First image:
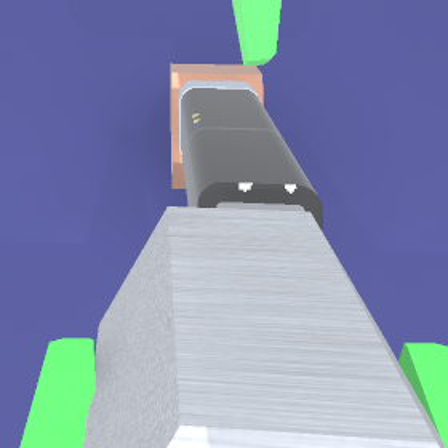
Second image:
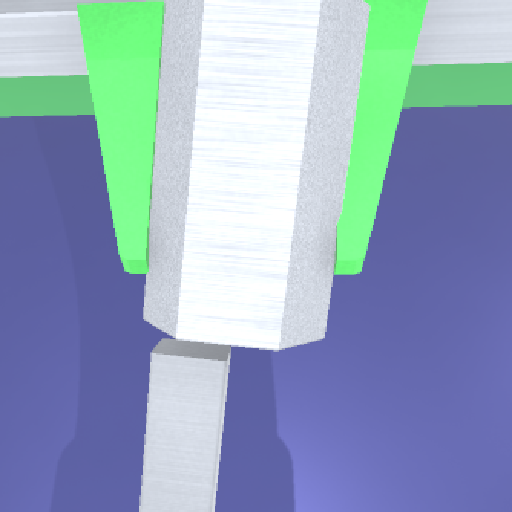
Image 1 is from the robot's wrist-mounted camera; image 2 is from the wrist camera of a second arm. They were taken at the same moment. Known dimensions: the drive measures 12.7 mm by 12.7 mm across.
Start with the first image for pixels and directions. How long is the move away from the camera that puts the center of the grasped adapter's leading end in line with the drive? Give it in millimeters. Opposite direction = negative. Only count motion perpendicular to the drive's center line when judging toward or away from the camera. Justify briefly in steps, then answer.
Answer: The first image: leading end at (239, 331), drive at (297, 356)
The second image: leading end at (232, 329), drive at (193, 349)
Let g be the gap along the axis, d the offset away from the first image's camera, and s the offset to the right in the first image
s ≈ -5.3 mm
In the first image it looks -3.7 mm out along the axis: 0.39 g + 0.92 d + 0.05 s = -3.7
In the second image it looks 3.7 mm out along the axis: 0.98 g + 0.21 d - 0.04 s = 3.7
Solving: g = 4.8 mm, d = -5.8 mm
Answer: 5.8
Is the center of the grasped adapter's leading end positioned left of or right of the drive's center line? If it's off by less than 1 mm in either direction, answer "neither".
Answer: Left
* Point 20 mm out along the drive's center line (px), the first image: (327, 447)
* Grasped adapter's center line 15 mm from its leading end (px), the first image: (253, 394)
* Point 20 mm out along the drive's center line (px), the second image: (203, 232)
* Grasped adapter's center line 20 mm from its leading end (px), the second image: (245, 205)
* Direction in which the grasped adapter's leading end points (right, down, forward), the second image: [-0.09, 0.97, 0.24]
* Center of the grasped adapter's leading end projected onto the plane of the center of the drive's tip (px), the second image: (229, 358)
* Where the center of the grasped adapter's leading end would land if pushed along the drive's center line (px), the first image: (235, 314)
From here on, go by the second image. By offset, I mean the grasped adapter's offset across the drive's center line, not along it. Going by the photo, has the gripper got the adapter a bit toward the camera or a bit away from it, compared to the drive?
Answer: A bit toward the camera, 4.7 mm.
